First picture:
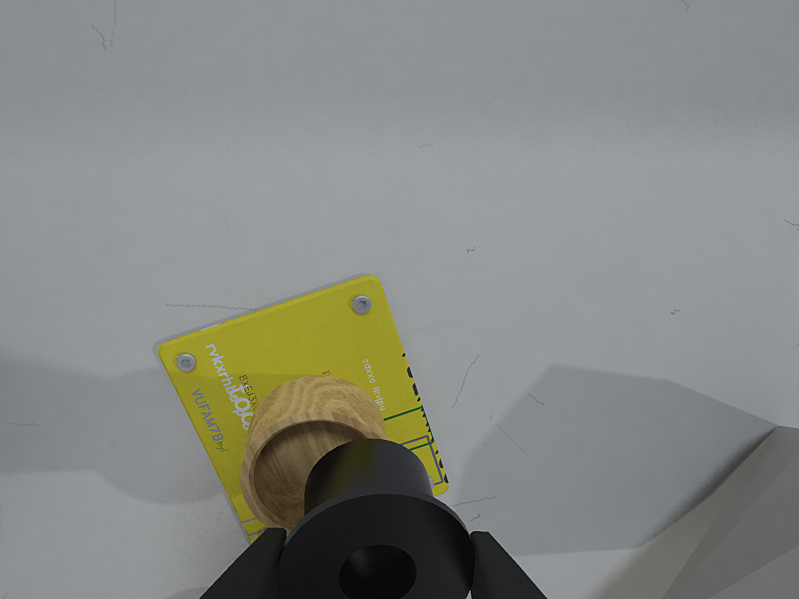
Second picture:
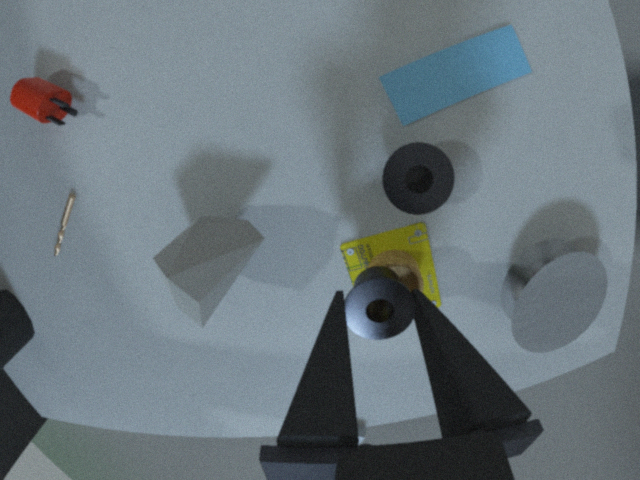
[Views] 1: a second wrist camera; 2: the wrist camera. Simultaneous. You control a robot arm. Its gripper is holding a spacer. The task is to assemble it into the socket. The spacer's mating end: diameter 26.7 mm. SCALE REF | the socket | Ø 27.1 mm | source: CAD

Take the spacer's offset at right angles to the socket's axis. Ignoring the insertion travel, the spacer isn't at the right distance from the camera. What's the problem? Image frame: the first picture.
It's too far from the camera.

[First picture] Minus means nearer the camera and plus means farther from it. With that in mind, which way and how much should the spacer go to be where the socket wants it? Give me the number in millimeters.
-2.3 mm

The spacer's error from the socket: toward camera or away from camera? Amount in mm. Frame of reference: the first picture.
Away from camera, 2.3 mm.

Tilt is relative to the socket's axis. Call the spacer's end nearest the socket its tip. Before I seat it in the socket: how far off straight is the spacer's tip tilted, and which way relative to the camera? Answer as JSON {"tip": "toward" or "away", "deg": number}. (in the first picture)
{"tip": "toward", "deg": 2}

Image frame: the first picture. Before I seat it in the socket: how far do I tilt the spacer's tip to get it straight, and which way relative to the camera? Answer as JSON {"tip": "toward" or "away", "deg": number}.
{"tip": "away", "deg": 2}

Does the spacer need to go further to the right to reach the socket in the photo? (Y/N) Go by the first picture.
N

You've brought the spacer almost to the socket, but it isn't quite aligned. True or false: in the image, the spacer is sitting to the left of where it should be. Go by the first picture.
False

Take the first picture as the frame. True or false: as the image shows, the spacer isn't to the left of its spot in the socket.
True
